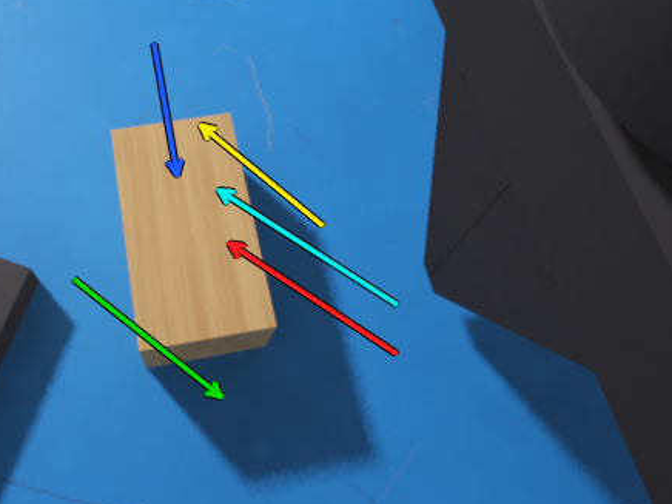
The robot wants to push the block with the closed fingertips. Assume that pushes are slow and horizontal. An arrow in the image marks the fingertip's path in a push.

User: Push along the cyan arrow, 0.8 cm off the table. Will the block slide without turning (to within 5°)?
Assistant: No
